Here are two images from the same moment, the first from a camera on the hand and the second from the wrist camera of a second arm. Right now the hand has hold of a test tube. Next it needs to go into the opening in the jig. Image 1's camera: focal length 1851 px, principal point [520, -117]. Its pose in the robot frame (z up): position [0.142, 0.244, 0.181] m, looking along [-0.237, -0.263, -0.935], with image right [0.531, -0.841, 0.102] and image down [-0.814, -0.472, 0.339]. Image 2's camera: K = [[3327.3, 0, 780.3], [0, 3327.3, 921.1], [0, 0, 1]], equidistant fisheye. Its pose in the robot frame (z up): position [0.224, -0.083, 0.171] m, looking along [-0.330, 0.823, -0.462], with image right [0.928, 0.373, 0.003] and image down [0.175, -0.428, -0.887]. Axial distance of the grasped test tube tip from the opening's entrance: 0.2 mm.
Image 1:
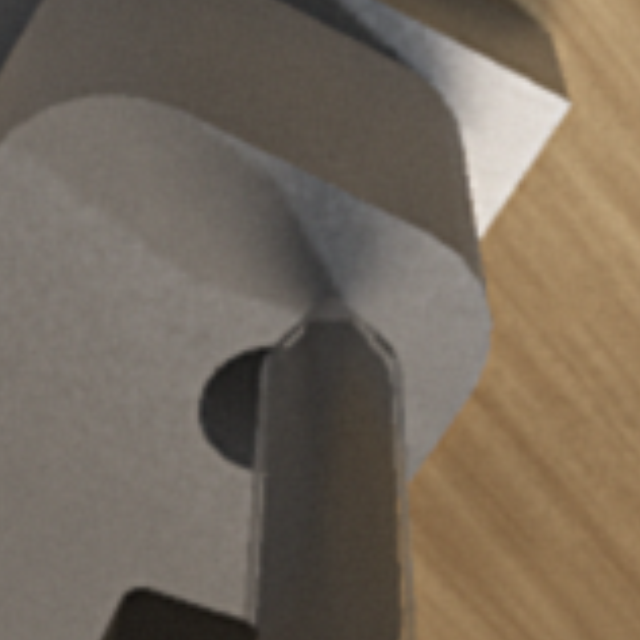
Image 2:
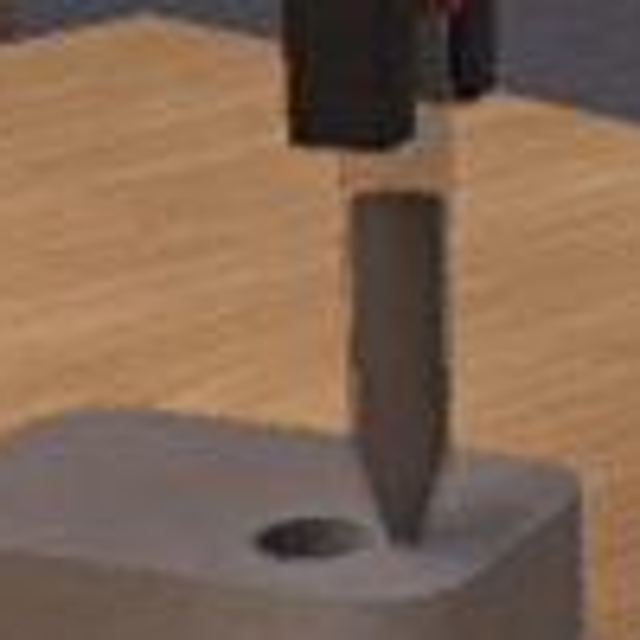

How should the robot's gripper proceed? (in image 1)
Move the test tube 4.7 mm to the left and 9.6 mm further from the camera. Then guide it straight in.
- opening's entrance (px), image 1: [274, 410]
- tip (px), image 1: [332, 311]
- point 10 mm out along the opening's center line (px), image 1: [271, 486]
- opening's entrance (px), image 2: [312, 539]
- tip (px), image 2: [404, 548]
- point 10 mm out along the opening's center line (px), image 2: [307, 449]
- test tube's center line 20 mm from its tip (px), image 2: [399, 364]
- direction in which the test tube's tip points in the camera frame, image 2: [-0.01, 0.89, 0.45]
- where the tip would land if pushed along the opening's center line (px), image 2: [405, 550]
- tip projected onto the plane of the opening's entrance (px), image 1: [332, 310]
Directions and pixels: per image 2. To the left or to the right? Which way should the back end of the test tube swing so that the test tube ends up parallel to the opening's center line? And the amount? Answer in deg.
1° left
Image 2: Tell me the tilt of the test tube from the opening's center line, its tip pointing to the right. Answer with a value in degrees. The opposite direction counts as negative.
-1
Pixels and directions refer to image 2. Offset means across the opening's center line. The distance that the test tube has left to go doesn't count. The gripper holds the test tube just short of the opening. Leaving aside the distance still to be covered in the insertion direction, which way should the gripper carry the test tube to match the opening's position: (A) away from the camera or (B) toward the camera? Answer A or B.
A
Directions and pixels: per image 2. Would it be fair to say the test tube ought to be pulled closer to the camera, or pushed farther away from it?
pushed
